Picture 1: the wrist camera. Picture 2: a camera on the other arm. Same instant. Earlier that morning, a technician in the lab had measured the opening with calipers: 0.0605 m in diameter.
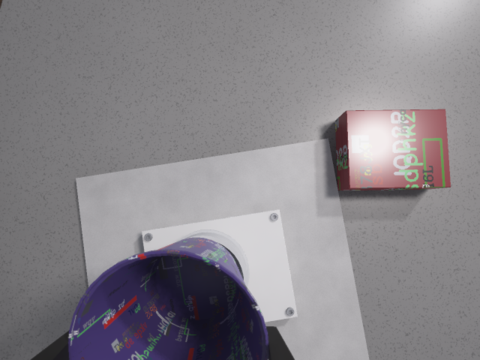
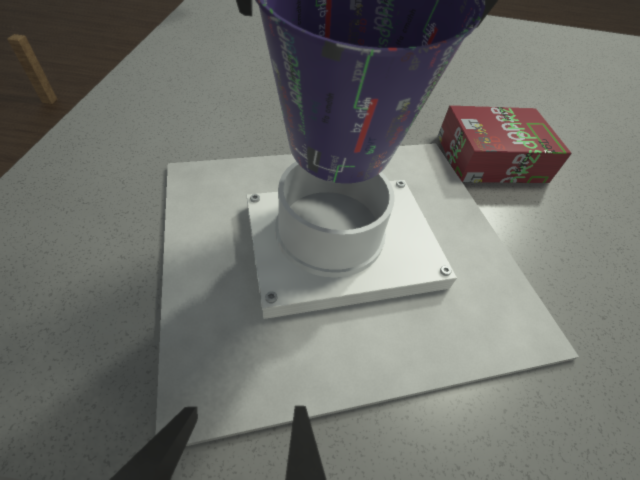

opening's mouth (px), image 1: (201, 282)
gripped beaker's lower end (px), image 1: (196, 279)
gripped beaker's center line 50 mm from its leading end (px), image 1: (181, 317)
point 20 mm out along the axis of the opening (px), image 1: (198, 289)
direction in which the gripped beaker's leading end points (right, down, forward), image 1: [0.02, -0.06, 1.00]
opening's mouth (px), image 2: (336, 189)
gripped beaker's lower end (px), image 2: (341, 142)
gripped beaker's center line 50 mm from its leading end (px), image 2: (356, 53)
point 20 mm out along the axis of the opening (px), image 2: (341, 161)
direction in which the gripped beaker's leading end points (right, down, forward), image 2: [-0.07, 0.51, 0.86]
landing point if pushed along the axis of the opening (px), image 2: (335, 180)
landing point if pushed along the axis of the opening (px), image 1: (201, 271)
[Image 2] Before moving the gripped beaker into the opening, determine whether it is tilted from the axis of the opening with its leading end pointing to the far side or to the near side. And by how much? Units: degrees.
far side, 9°
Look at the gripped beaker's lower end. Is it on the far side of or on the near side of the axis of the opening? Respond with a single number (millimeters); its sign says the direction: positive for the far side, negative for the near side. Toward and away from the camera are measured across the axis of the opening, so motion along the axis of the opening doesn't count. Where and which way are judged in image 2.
8
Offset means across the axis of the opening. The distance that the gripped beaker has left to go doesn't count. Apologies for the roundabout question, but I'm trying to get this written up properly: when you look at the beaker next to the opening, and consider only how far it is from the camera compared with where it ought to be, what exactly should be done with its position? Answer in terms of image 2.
Move it closer to the camera
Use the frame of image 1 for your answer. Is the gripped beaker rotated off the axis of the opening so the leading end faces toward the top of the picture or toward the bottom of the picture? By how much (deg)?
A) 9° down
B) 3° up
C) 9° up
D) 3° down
C
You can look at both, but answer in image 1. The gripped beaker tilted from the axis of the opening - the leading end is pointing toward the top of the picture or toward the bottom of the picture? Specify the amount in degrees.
up, 9°
